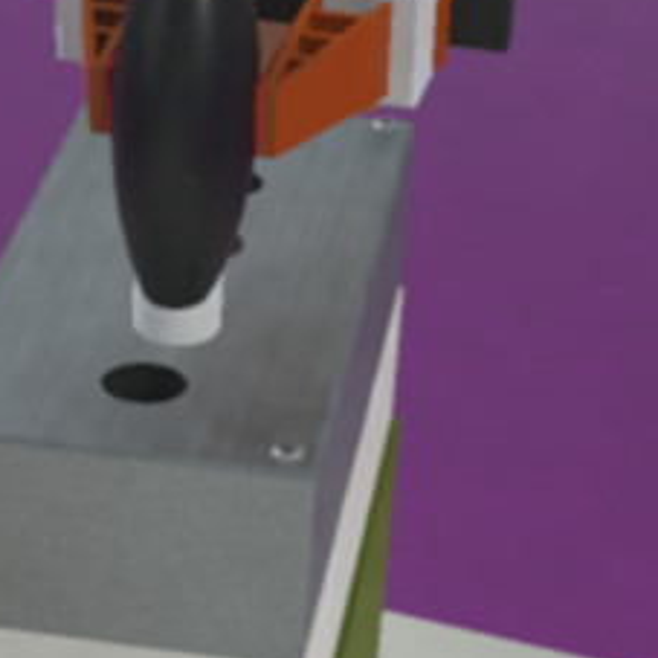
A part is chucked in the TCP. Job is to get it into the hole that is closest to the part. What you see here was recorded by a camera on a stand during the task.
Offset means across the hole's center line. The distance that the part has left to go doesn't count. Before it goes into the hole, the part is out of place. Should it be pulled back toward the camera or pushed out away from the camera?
Pushed out

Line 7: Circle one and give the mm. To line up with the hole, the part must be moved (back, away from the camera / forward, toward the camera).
Back, away from the camera, 4.5 mm

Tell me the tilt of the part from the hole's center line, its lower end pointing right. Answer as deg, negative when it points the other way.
0

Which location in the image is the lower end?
(176, 326)

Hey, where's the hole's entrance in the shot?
(144, 383)

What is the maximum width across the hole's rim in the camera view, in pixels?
87

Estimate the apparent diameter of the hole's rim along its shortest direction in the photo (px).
41

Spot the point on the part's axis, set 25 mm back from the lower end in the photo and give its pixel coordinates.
(182, 191)

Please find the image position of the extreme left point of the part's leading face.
(134, 324)

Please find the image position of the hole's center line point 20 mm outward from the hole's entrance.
(148, 279)

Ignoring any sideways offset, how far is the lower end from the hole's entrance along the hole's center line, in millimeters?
13.6 mm

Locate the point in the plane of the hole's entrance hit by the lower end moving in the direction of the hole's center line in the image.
(173, 396)
